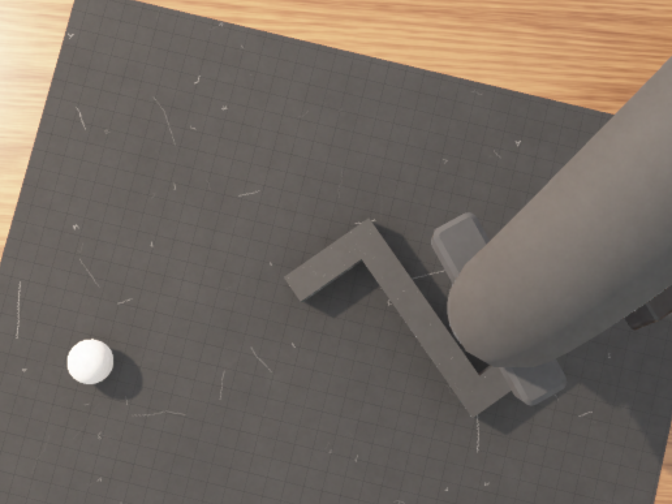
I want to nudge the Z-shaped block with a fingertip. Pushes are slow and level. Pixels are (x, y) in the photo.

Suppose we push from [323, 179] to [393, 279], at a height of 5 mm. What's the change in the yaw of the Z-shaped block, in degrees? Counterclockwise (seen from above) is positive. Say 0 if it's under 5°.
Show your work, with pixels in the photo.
In the photo, it goes mostly down.
The center of mass is at [419, 317].
The push's line passes through the center of mass.
Pushing down, through the center of mass, slides it with almost no turn.
Answer: 0
